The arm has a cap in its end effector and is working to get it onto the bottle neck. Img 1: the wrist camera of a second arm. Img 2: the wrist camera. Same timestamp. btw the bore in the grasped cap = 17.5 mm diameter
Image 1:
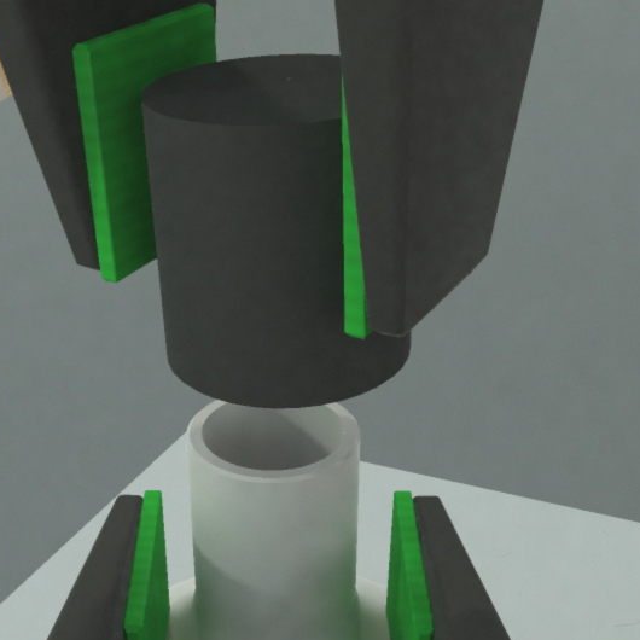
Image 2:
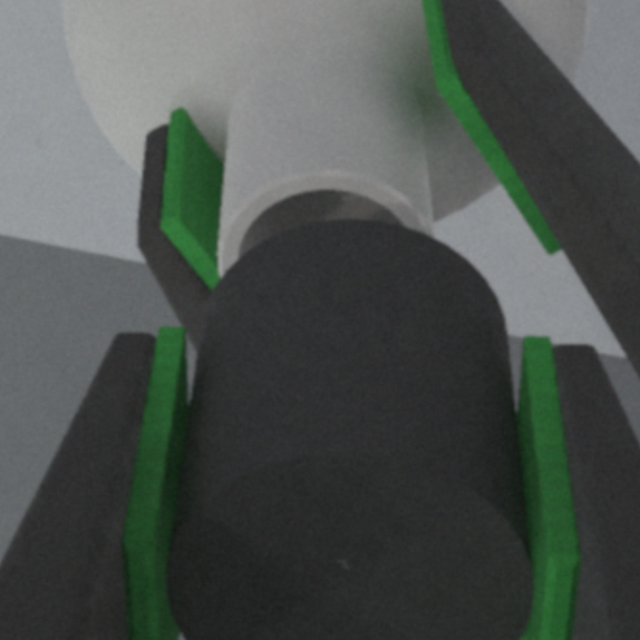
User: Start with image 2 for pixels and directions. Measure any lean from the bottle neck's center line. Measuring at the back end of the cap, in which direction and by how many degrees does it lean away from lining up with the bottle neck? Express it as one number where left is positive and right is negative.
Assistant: +2°
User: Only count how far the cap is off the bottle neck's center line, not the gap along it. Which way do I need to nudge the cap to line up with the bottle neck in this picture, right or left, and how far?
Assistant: Left, 1.8 mm
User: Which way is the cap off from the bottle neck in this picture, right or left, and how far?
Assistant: Right, 1.8 mm
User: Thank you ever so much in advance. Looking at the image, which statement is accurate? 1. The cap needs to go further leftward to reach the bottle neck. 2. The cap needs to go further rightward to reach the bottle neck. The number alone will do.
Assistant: 1
